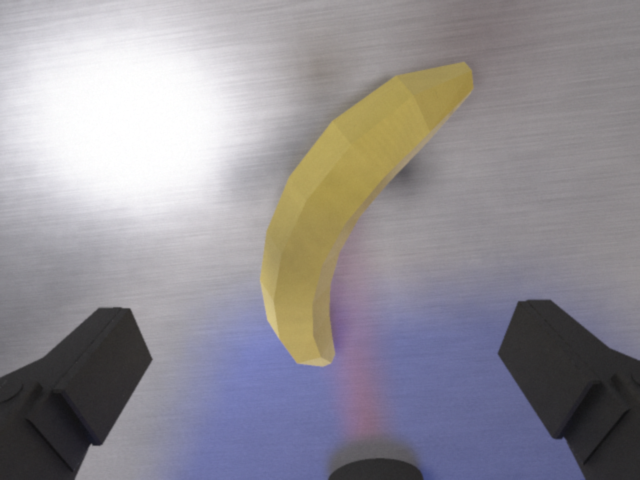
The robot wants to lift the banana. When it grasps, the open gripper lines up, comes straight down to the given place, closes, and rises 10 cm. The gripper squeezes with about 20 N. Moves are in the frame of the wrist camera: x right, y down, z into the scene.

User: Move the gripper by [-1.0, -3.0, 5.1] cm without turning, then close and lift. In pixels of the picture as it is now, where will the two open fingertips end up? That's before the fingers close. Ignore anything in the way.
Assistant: [187, 236] and [417, 231]

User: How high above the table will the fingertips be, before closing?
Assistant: 0.8 cm

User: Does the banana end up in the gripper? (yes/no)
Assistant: yes
